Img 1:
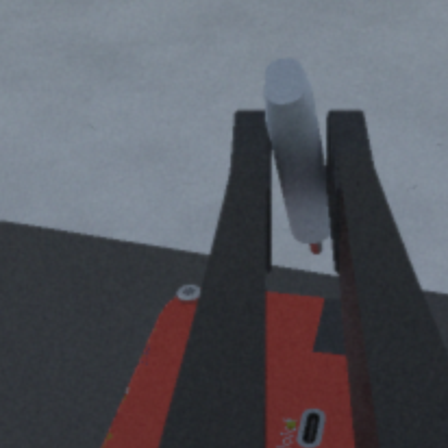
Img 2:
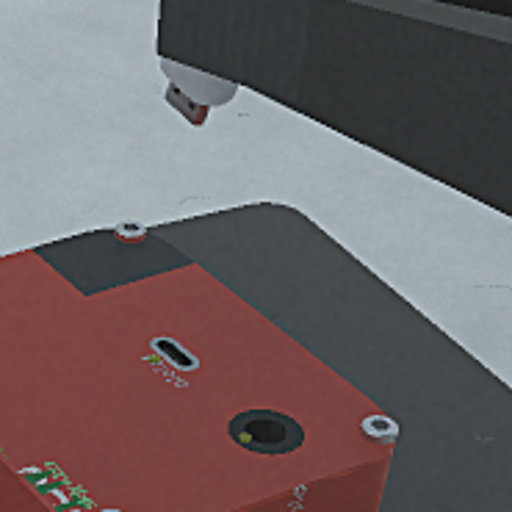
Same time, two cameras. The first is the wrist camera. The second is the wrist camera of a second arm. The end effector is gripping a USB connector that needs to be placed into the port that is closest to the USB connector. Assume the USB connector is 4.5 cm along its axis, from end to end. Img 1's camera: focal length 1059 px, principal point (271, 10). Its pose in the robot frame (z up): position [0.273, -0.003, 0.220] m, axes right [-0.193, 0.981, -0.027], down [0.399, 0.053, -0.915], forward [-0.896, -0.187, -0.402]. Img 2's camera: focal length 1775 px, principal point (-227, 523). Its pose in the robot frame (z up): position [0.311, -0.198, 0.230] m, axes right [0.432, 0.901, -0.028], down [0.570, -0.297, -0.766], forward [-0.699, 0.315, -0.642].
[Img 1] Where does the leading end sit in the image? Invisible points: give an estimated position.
(315, 237)
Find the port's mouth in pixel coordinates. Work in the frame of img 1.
(311, 428)
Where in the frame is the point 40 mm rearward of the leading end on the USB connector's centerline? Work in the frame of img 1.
(288, 100)
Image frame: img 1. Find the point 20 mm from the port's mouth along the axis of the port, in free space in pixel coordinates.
(310, 351)
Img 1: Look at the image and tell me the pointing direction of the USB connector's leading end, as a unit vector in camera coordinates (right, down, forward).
[0.15, 0.72, 0.68]
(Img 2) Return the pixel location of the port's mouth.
(174, 353)
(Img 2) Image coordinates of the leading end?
(184, 110)
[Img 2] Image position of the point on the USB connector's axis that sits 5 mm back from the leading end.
(192, 87)
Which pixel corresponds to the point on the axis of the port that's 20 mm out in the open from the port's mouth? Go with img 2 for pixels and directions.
(188, 252)
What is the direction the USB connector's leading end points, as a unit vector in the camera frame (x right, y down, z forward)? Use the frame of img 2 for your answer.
[-0.07, 0.50, 0.86]
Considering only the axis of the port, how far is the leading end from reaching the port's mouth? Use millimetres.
43 mm
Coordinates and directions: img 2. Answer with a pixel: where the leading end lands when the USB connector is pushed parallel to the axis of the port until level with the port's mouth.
(154, 334)
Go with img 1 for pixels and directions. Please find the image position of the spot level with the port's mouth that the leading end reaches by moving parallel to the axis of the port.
(317, 405)
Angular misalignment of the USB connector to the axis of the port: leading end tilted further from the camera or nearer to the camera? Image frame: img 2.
further
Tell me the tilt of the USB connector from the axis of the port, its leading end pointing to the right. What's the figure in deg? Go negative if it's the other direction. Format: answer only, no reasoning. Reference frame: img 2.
-10.3
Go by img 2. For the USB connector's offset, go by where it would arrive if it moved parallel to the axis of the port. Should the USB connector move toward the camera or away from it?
toward
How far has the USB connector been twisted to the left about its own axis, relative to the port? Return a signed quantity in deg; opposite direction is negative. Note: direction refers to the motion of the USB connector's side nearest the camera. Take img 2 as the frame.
-11.2
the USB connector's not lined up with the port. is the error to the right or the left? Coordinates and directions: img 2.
to the left
